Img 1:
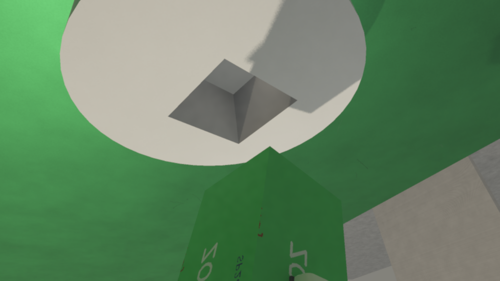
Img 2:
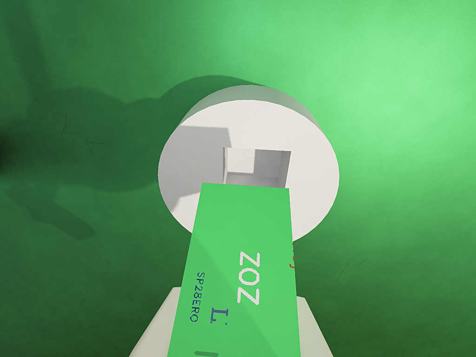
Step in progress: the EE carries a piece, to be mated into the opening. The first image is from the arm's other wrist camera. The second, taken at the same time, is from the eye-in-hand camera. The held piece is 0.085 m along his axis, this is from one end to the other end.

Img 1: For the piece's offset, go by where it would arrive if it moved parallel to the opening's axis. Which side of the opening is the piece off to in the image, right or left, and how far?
Right, 12 mm
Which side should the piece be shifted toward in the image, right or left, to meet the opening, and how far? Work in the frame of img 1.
Left, 12 mm
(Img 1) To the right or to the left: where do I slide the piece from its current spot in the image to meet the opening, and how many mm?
To the left, 12 mm
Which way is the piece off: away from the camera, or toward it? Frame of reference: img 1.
away
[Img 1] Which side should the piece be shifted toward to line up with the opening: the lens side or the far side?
the lens side
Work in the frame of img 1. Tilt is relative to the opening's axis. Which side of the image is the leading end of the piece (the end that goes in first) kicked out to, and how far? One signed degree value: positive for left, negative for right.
-13°
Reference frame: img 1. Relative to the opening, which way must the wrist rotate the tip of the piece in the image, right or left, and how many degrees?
Left, 13 degrees
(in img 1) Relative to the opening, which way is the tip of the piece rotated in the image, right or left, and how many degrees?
Right, 13 degrees
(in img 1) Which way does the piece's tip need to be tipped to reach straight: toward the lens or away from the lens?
Toward the lens, by 14°.
